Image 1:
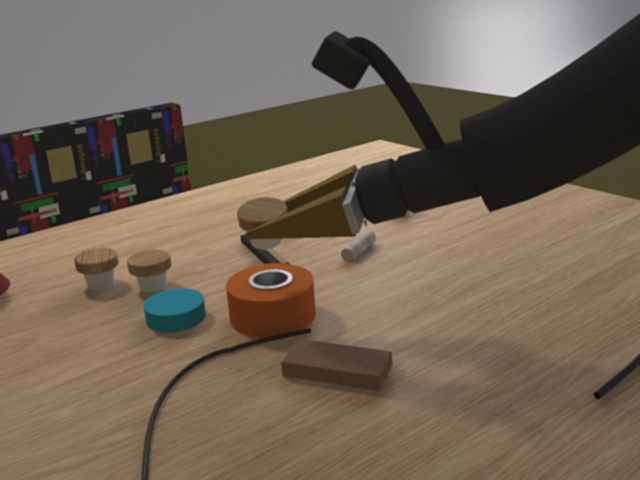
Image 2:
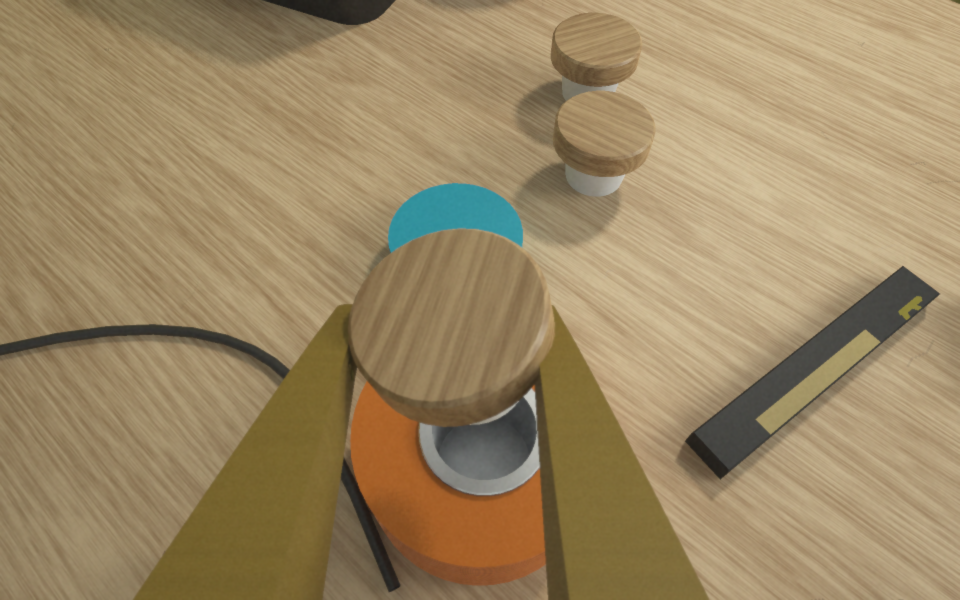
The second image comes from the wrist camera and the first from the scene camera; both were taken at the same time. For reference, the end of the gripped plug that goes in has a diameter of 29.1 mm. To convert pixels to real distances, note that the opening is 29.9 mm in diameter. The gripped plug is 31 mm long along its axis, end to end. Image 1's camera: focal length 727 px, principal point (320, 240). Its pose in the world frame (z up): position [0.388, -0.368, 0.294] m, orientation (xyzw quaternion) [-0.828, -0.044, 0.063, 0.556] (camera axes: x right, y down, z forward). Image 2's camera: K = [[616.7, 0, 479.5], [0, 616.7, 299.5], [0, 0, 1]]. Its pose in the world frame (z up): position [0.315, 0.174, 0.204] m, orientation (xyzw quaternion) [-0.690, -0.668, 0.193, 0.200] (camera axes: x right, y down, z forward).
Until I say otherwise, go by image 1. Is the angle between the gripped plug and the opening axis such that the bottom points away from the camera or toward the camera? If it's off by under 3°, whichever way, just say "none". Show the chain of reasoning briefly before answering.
If it were straight, the gripped plug would be seen about 68° from end-on
It's seen about 58° from end-on
Its top leans 68 - 58 = 10° toward the camera, so its bottom points away from the camera
Answer: Away
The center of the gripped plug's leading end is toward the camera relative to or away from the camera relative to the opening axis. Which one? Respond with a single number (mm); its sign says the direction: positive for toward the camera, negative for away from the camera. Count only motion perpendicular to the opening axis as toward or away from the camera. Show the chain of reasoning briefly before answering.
Image 1: bottom at (266, 240), opening at (270, 278)
Image 2: bottom at (476, 374), opening at (484, 427)
Let g be the gap along the axis, d the offset away from image 1's camera, and s the offset to the right in image 1
s ≈ -0.5 mm
In image 1 it looks 31.4 mm out along the axis: 0.91 g + 0.42 d = 31.4
In image 2 it looks -2.2 mm across the axis (right is positive): 0.96 d + 0.29 s = -2.2
Solving: g = 35.5 mm, d = -2.1 mm
Answer: 2.1
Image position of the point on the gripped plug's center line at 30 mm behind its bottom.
(261, 209)
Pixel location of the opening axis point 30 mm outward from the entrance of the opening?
(267, 246)
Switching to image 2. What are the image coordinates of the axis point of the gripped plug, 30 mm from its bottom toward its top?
(446, 309)
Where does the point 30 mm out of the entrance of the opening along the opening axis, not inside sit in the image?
(485, 383)
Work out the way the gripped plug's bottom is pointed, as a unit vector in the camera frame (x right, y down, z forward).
[0.19, 0.52, 0.83]
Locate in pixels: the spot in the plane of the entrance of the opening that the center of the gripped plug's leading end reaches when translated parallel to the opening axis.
(476, 427)
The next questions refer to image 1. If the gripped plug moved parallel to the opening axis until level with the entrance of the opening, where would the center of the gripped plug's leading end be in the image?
(270, 279)
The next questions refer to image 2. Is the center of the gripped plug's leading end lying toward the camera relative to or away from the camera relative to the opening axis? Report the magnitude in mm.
Toward, 0.1 mm
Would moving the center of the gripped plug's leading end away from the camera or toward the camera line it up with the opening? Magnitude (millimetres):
Away, 0.1 mm
